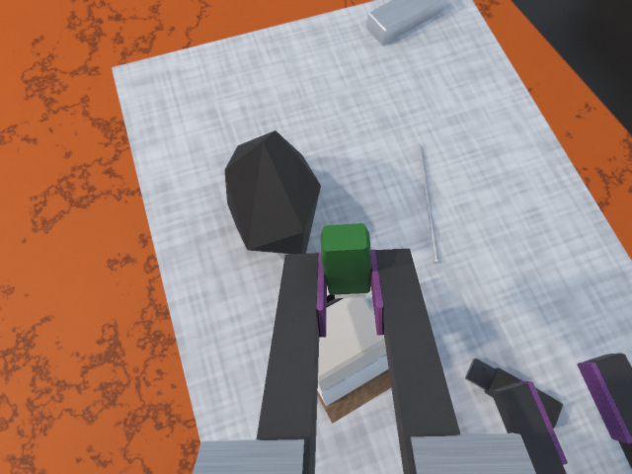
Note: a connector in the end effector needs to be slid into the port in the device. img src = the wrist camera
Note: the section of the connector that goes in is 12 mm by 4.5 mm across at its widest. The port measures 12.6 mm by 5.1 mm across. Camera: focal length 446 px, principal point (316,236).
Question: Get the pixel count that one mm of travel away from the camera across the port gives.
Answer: 2.0
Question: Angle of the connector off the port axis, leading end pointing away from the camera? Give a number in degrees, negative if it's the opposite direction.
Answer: +5
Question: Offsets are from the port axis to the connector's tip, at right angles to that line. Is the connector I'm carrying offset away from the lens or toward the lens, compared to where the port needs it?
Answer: It's offset toward the lens.
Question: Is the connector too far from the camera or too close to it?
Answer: Too close to the camera, by 11.3 mm.
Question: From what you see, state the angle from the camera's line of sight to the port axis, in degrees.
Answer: 25
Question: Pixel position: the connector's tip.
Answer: (350,292)
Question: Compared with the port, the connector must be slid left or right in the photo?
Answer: Left
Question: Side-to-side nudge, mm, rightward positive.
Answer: -7.5 mm
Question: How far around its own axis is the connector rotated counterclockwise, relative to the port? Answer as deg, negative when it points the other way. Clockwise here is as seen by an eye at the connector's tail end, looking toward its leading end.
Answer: -28
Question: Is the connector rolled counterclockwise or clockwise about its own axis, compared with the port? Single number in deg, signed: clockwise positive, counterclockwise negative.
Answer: +28
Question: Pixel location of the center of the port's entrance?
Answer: (333,298)
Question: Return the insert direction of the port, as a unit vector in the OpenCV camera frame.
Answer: [0.10, 0.53, 0.84]
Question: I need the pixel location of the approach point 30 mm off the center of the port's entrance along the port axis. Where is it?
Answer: (327,267)
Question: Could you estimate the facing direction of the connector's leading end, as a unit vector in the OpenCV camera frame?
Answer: [0.10, 0.46, 0.88]
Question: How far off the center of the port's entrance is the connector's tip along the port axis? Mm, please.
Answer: 28.3 mm
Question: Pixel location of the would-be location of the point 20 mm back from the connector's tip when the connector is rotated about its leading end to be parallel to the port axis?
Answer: (348,268)
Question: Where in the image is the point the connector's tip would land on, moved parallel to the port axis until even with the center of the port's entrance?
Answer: (352,319)
